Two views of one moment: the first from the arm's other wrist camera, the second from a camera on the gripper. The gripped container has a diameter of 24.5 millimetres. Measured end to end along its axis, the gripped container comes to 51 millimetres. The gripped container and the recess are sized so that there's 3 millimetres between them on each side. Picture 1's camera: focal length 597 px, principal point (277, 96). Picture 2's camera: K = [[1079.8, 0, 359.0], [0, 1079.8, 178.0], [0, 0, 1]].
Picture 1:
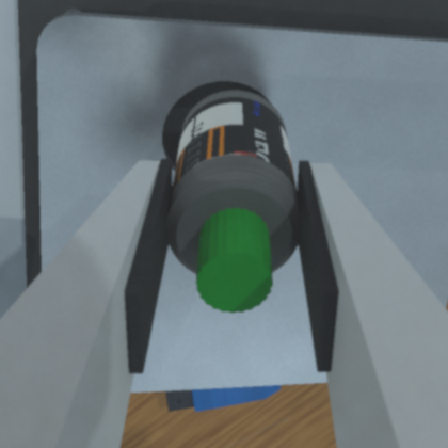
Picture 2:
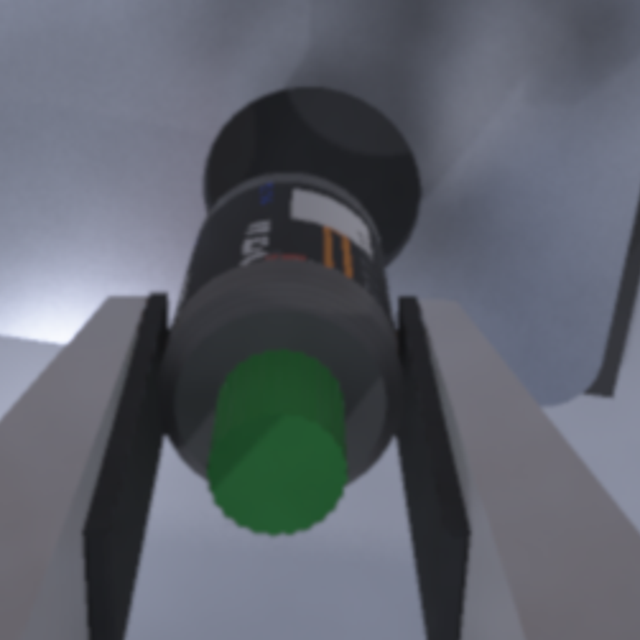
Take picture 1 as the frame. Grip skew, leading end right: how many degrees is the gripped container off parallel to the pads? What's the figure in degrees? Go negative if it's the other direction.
-1
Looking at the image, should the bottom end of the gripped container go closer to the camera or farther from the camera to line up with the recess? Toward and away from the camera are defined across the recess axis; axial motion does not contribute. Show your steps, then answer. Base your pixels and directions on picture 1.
Picture 1: leading end at (234, 134), recess at (222, 137)
Picture 2: leading end at (288, 257), recess at (311, 192)
Let g be the gap along the axis, d the offset away from picture 1's camera, and s the offset to the right in picture 1
s ≈ 3.0 mm
In picture 1 it looks -0.1 mm out along the axis: 0.43 g + 0.9 d - 0.02 s = -0.1
In picture 2 it looks 9.0 mm out along the axis: 0.37 g - 0.83 d + 0.42 s = 9.0
Solving: g = 10.0 mm, d = -4.8 mm
Answer: Farther
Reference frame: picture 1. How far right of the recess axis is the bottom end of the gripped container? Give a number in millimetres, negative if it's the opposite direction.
3.0
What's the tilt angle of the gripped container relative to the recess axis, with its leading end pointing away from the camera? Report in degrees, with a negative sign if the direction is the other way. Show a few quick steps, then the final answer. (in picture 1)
Leading end at (234, 134)
50 mm back along its center line: (234, 278)
If it were straight, that would be at (268, 263)
The difference has a component of 6.9 px farther from the camera
At about 5.1 px/mm, that's 6.9 / 5.1 = 1.4 mm
Its rear end leans asin(1.4 / 50) = 2° that way, so its leading end points closer to the camera
Answer: -2
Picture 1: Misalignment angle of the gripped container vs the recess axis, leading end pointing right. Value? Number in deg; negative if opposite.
7
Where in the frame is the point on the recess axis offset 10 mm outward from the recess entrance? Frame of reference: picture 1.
(226, 154)
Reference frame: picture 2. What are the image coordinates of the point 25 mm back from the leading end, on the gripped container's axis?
(284, 341)
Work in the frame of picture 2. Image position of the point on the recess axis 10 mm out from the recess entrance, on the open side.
(303, 220)
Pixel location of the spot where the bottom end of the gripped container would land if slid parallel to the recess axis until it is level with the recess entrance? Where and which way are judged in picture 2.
(297, 227)
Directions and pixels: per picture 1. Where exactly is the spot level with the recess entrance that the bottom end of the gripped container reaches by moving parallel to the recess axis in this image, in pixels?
(230, 117)
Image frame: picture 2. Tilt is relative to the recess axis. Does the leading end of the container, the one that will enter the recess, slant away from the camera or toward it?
away
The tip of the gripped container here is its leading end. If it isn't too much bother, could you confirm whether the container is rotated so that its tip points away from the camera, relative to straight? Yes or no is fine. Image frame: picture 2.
Yes
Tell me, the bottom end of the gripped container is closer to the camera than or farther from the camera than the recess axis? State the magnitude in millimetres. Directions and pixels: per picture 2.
5.6 mm farther
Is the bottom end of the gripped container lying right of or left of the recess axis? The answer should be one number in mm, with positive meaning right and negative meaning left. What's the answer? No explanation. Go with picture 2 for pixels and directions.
-0.5
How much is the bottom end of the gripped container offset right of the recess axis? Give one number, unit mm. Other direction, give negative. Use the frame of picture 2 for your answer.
-0.5
